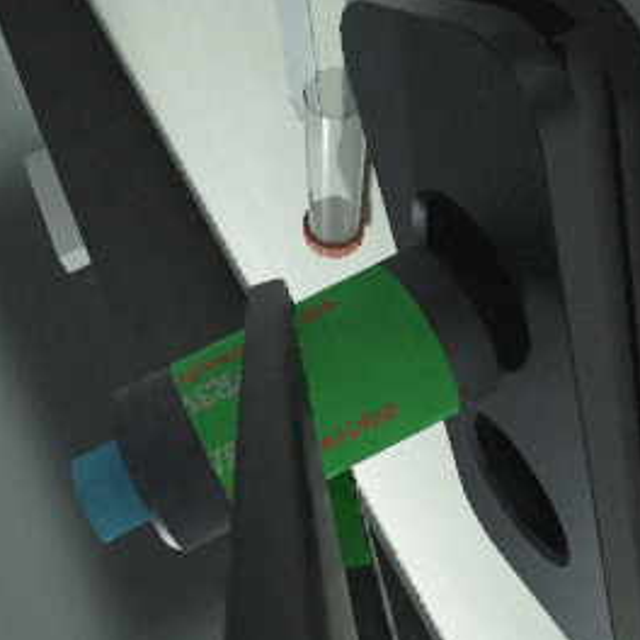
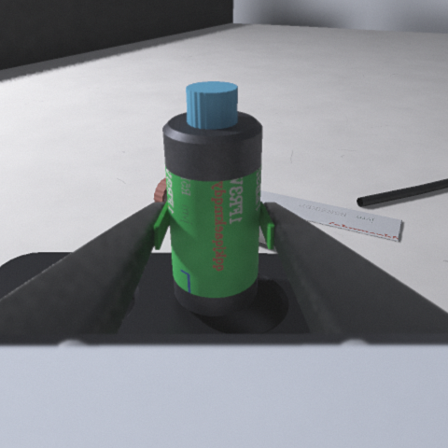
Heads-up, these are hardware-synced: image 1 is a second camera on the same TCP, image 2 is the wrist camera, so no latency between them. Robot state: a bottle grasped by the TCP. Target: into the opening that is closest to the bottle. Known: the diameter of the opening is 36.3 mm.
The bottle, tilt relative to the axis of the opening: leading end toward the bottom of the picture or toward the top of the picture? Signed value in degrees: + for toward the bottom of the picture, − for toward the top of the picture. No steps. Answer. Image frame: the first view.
-0.7

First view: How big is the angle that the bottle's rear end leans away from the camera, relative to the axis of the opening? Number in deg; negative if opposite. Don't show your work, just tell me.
0.7

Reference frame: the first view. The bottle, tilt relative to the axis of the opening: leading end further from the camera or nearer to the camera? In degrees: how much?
0.7 degrees nearer

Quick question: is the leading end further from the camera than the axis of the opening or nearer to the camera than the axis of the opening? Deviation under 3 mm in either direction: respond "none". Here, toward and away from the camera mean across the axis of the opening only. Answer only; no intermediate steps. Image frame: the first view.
further

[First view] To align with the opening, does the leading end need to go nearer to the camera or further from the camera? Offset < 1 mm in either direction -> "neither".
nearer

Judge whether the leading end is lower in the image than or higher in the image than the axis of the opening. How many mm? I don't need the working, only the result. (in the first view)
5.6 mm lower

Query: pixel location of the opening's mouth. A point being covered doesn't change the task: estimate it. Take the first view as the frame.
x=465, y=280

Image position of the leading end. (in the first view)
x=457, y=315

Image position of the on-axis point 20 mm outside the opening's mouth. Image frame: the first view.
x=378, y=322

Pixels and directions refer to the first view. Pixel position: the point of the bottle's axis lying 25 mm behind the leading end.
x=353, y=367

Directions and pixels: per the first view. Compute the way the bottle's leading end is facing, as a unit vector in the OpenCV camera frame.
[0.90, -0.44, 0.06]

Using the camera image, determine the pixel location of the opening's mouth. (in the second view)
x=240, y=299

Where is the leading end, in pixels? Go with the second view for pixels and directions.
x=215, y=290

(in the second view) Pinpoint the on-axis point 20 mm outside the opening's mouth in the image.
x=241, y=260

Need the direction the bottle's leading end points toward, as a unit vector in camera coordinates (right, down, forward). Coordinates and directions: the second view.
[0.01, 0.90, 0.44]

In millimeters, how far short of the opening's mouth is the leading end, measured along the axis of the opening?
2.0 mm

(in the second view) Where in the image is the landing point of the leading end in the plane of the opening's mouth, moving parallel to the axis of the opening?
x=215, y=294

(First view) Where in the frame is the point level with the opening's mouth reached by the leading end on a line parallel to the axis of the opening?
x=465, y=311

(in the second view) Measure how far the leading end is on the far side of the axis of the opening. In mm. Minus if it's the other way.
3.2

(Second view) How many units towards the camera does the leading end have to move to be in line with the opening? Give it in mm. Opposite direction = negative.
3.2
